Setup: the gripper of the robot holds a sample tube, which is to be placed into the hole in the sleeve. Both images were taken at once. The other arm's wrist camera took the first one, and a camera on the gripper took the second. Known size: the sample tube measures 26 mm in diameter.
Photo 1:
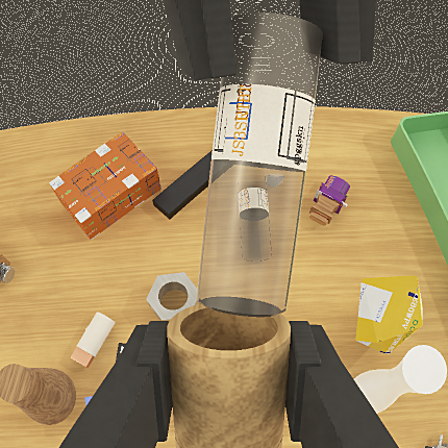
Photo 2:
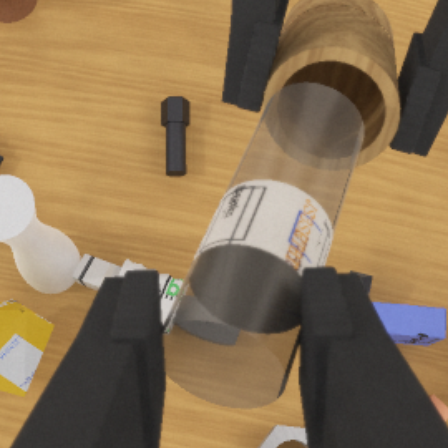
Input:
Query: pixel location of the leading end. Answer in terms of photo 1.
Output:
[241, 306]

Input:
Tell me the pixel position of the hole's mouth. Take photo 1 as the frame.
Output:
[228, 326]

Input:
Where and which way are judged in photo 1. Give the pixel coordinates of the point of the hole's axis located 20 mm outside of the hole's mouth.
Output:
[228, 260]

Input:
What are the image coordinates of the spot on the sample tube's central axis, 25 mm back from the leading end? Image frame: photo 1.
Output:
[252, 219]

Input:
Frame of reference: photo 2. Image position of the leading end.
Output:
[314, 123]

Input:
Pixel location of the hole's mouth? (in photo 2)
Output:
[331, 110]

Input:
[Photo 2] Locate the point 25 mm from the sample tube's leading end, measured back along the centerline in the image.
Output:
[291, 183]

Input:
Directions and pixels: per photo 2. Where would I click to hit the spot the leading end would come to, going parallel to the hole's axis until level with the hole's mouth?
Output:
[315, 115]

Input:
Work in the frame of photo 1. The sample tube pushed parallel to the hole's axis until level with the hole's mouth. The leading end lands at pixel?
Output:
[241, 322]

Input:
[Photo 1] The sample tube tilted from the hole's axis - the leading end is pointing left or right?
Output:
Left

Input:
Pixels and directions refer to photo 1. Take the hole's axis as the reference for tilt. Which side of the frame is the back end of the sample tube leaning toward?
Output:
Right

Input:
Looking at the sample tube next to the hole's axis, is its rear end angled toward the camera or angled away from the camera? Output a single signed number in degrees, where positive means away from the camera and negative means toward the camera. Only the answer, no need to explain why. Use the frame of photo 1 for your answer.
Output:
12

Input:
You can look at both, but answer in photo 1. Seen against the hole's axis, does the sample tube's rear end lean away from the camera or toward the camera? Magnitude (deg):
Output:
12° away

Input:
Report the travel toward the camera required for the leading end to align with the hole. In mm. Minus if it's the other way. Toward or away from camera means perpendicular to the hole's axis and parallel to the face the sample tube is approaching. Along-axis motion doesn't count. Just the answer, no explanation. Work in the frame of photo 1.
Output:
2.4

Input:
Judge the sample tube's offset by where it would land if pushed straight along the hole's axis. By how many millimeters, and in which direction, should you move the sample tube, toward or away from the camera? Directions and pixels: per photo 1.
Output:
2.4 mm toward the camera
